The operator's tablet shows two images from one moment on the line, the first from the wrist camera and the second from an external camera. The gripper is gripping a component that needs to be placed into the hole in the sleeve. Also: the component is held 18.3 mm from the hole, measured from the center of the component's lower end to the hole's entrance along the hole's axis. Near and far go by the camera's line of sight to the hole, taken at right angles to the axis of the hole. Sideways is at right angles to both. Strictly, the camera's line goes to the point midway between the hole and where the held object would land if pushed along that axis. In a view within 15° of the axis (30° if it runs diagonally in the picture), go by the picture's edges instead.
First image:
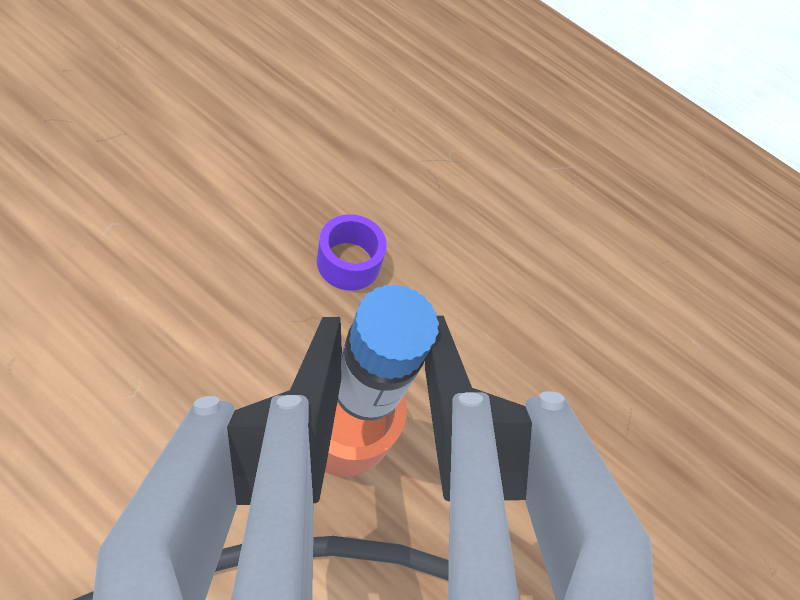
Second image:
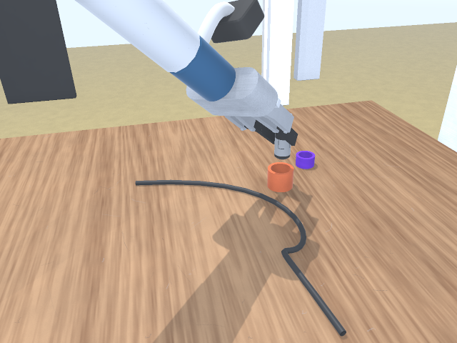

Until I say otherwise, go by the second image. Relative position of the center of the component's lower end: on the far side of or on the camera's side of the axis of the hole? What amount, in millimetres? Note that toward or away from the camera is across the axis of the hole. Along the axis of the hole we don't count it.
1 mm to the camera's side

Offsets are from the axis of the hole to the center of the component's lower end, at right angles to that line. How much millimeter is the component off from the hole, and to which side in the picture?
1 mm to the right

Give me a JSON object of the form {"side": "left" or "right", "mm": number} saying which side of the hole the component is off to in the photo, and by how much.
{"side": "right", "mm": 1}

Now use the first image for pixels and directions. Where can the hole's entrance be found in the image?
(355, 406)

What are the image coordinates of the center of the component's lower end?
(367, 388)

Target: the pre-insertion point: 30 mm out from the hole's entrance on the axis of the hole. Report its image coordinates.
(368, 375)

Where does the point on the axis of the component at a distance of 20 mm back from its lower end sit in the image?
(377, 365)

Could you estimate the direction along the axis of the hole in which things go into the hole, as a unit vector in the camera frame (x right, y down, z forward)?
[-0.20, 0.47, 0.86]

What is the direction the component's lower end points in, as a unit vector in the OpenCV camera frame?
[-0.20, 0.47, 0.86]

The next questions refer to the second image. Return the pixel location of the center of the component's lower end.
(282, 156)

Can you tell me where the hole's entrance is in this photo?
(280, 168)

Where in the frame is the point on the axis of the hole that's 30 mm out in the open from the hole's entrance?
(281, 148)

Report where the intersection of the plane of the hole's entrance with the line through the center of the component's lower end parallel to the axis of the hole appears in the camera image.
(281, 168)

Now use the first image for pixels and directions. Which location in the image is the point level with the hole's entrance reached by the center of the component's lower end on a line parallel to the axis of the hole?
(359, 406)

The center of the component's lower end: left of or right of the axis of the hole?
Right
